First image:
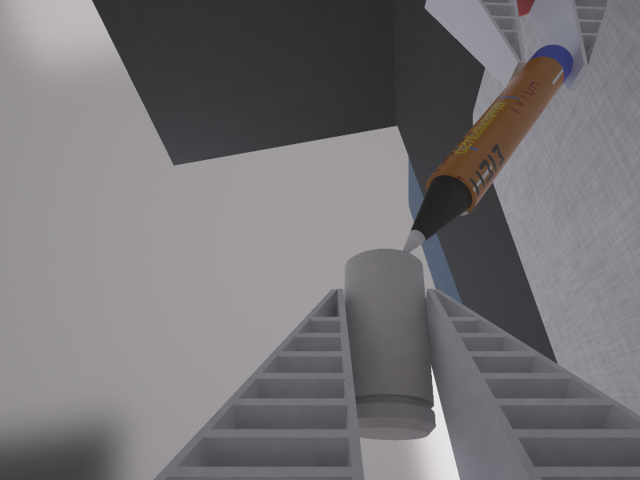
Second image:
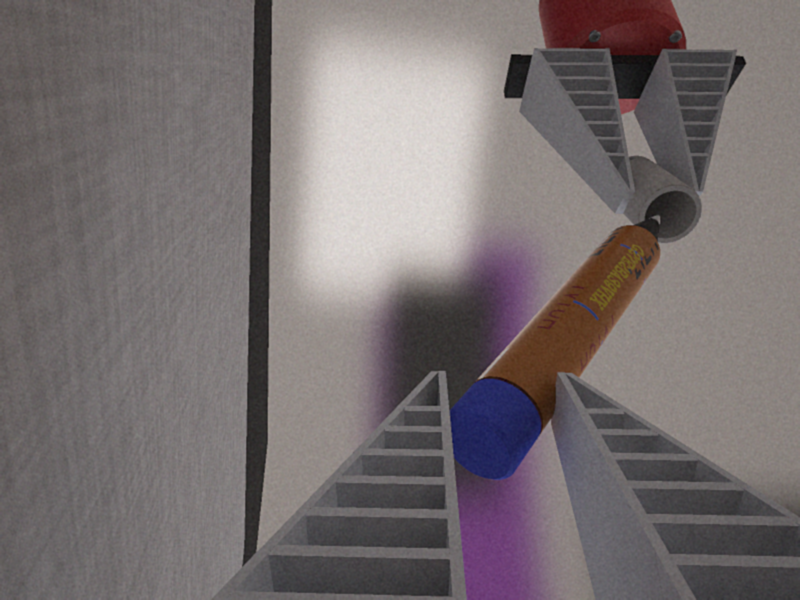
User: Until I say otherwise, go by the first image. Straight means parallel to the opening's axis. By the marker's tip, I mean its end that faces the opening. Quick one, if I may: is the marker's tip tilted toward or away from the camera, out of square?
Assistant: Toward
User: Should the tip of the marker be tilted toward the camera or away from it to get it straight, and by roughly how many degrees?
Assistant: Away from the camera, 12.7°
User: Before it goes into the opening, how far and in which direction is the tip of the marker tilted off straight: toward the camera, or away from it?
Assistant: 12.7° toward the camera
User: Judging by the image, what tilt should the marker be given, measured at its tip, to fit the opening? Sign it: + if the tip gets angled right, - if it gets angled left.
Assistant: 32.3°
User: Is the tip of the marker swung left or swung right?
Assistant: It's swung left.
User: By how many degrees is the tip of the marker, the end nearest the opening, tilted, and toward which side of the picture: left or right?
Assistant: 32.3° to the left
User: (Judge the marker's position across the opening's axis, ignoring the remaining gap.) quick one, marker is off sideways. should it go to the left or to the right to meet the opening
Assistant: to the left
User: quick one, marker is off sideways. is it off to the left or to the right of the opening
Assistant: to the right
